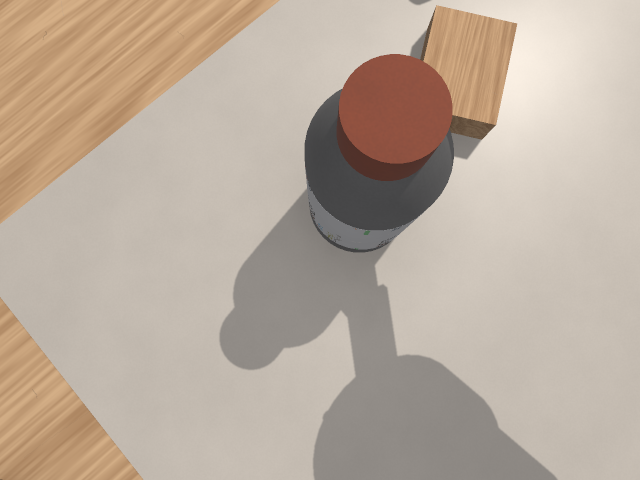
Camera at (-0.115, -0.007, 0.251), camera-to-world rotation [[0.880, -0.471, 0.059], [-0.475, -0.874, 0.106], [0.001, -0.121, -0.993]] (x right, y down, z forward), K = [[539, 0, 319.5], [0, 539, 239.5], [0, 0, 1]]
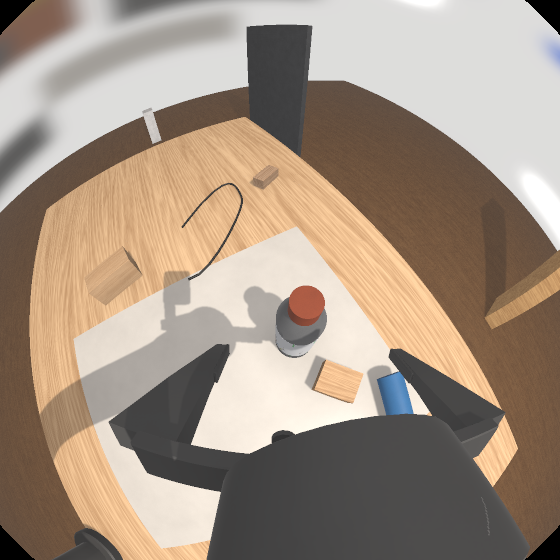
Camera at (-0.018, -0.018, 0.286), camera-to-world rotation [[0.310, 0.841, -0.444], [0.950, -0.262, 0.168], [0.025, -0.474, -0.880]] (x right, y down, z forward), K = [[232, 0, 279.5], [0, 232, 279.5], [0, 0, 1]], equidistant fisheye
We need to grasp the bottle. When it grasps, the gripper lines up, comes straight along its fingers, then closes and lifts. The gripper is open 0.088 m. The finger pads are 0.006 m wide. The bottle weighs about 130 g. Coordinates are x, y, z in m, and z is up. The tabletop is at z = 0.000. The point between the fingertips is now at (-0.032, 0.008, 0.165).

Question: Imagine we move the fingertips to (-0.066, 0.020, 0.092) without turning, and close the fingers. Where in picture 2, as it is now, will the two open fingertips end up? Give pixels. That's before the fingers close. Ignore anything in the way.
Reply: (249, 324) and (348, 329)

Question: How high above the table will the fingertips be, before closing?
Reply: 0.092 m

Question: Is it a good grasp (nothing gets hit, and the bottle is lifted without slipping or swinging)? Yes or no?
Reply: No
